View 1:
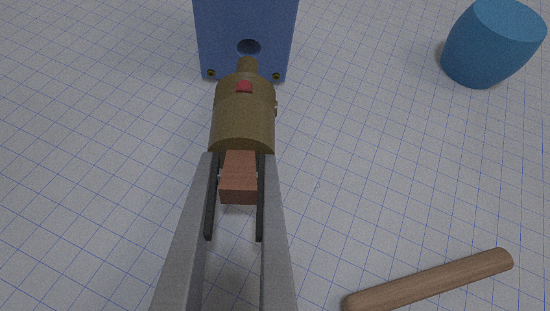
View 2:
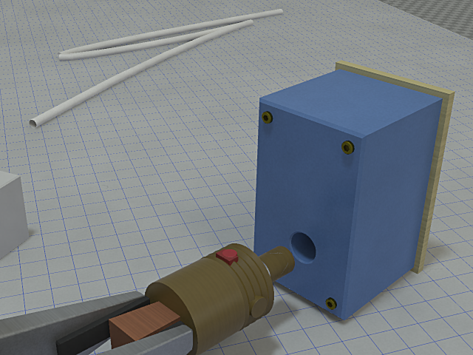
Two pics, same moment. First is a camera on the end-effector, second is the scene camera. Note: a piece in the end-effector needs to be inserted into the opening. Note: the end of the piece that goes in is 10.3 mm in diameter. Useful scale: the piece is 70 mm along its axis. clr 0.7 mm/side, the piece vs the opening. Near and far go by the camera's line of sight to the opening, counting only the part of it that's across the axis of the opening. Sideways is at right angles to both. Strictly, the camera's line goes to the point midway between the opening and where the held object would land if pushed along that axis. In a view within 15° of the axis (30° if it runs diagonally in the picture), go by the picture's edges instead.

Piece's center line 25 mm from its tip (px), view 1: [245, 103]
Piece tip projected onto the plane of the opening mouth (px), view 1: [248, 50]
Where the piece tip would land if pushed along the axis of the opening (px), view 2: [301, 248]
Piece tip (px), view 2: [284, 258]
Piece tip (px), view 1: [247, 63]
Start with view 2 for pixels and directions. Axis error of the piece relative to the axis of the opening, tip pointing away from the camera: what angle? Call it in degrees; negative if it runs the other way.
-1
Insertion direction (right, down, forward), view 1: [-0.03, -0.85, 0.52]
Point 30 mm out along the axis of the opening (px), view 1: [248, 95]
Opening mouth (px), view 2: [302, 247]
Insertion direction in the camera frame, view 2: [0.70, -0.32, 0.64]
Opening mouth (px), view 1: [248, 49]
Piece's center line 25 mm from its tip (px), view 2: [234, 286]
